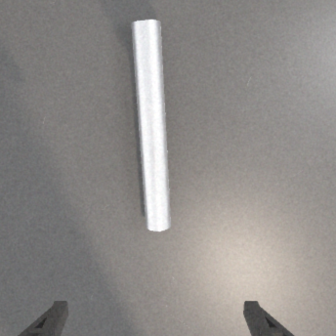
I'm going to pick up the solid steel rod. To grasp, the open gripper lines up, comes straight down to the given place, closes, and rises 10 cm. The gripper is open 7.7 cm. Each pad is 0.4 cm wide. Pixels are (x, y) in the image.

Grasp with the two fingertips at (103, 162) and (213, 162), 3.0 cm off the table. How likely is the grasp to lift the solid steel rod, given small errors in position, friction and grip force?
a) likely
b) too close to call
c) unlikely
c
